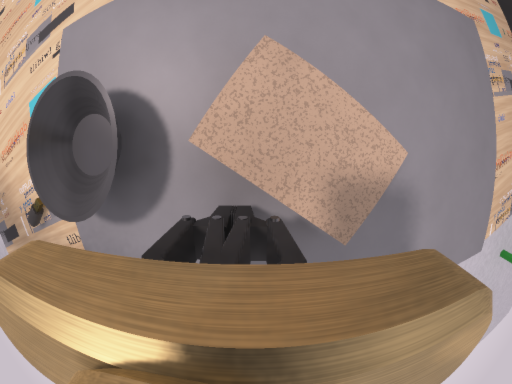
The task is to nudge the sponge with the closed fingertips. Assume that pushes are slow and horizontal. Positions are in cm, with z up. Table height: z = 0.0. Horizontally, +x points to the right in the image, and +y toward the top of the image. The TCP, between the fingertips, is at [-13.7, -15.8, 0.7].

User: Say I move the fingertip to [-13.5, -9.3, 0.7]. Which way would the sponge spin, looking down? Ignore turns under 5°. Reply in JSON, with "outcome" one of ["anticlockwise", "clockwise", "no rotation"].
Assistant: {"outcome": "clockwise"}
